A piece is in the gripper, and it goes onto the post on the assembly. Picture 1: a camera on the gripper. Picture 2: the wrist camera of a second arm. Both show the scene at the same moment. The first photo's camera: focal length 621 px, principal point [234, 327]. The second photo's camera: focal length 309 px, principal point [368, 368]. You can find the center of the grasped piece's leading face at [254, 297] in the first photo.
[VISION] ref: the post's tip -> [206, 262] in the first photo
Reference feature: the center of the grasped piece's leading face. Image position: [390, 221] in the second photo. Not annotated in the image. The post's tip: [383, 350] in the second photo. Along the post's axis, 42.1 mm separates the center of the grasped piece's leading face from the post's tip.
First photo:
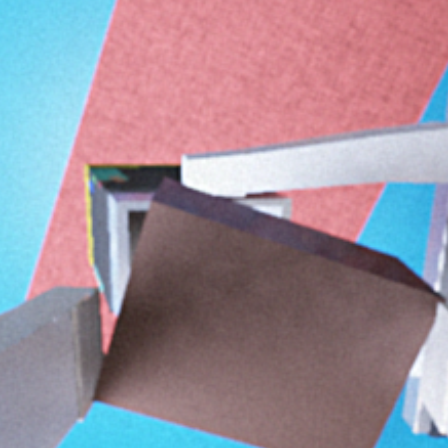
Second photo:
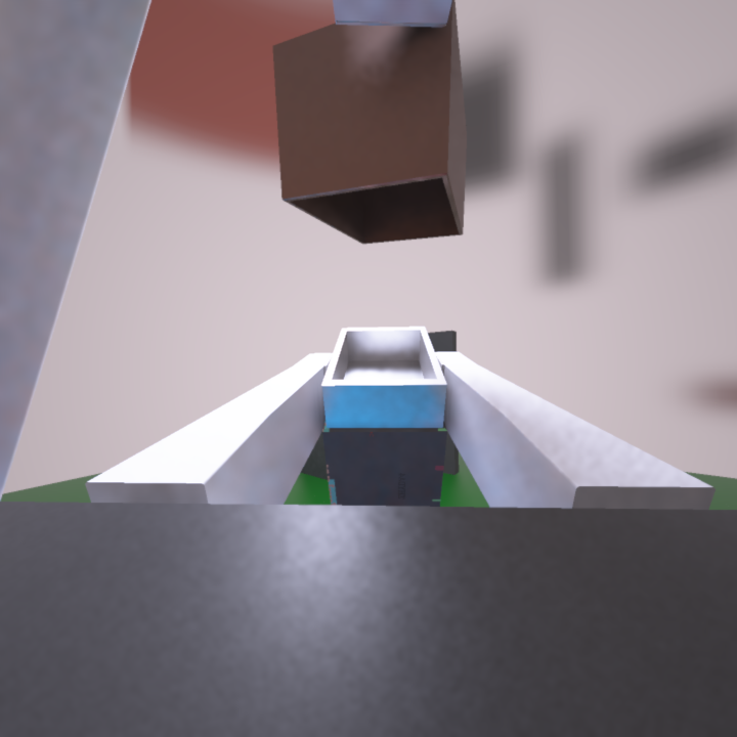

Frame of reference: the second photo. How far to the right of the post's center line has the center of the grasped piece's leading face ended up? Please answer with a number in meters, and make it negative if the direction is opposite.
0.0025

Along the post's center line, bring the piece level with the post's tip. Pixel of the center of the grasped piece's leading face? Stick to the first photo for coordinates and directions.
[207, 253]

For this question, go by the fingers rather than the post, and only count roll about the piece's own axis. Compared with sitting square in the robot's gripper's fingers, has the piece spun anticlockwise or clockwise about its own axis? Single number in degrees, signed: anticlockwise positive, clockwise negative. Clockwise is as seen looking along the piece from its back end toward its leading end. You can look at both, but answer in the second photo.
-19

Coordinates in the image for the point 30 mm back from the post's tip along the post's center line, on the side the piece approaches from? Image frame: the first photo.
[237, 292]

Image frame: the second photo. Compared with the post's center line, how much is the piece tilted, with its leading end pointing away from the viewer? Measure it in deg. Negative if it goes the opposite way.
-15

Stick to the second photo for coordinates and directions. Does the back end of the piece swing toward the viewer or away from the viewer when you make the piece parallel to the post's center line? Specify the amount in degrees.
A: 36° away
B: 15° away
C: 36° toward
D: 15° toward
D

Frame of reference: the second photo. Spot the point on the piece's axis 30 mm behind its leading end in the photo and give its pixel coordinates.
[390, 108]

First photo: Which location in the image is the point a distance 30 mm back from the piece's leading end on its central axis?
[264, 347]

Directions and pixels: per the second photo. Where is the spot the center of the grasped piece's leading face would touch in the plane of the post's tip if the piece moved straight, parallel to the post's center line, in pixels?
[390, 350]

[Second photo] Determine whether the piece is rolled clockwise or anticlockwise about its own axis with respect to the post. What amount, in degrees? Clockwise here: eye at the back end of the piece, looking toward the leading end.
clockwise, 17°

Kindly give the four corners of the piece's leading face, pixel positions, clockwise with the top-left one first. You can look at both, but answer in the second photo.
[281, 200], [447, 174], [463, 235], [362, 244]

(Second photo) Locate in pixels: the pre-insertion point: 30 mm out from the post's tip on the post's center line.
[382, 263]
